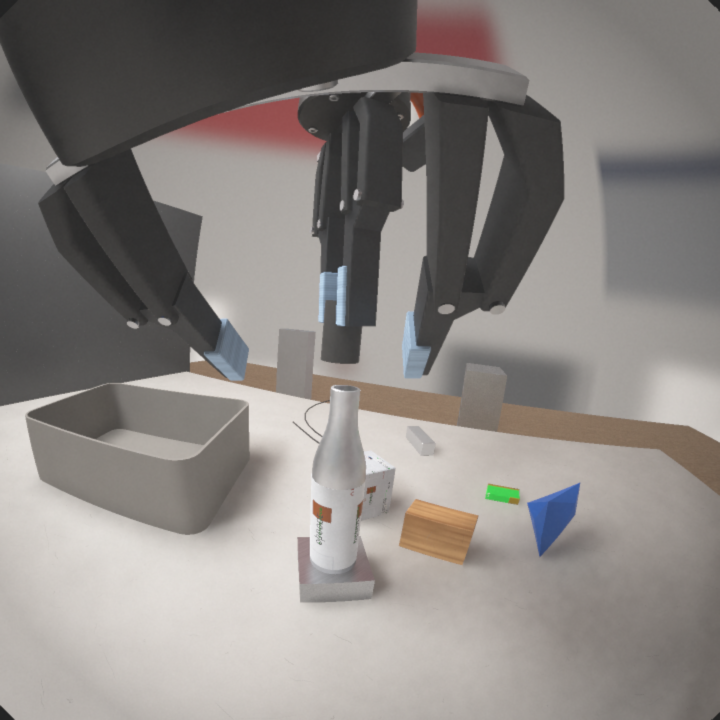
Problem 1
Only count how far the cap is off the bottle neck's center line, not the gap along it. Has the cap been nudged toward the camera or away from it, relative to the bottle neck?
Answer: Away from it
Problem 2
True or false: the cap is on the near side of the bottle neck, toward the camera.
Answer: False
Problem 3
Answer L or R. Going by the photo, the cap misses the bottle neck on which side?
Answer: L
